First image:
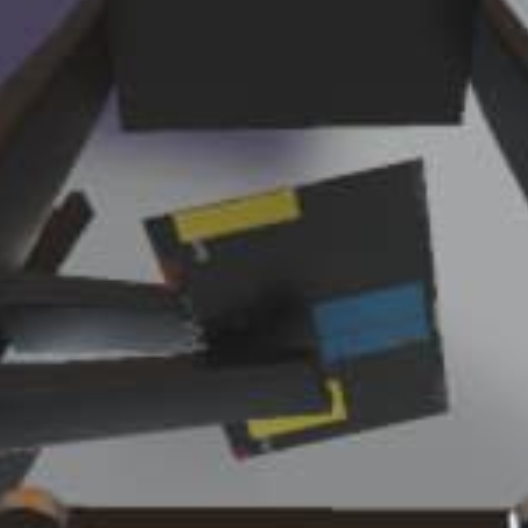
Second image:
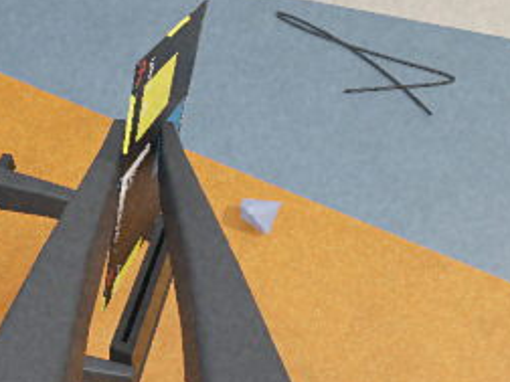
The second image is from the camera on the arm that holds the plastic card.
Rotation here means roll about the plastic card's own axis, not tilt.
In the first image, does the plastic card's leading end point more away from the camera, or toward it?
Toward
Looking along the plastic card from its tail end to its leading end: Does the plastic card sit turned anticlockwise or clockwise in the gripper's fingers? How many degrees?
21° clockwise
